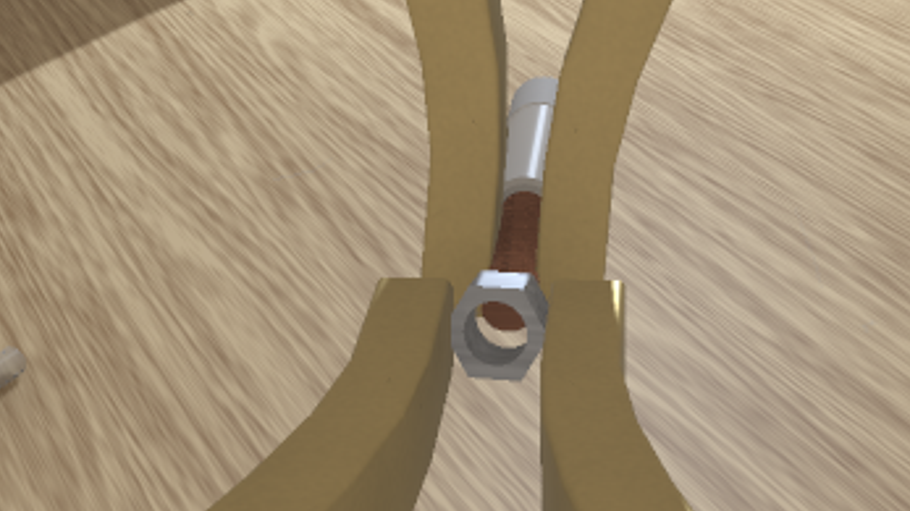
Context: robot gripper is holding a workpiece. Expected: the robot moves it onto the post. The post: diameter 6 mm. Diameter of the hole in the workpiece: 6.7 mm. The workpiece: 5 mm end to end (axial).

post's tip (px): (507, 308)
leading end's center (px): (506, 316)
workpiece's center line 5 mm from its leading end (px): (495, 333)
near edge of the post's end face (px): (512, 283)
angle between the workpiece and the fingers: 12 deg
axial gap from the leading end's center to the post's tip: 1.3 mm
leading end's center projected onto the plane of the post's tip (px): (507, 310)
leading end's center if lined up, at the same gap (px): (506, 314)
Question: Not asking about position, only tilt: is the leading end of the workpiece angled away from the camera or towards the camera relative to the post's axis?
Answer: away
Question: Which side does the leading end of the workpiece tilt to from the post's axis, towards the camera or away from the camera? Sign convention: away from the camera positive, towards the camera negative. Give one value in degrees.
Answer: 8
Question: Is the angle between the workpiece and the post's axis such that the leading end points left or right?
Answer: right
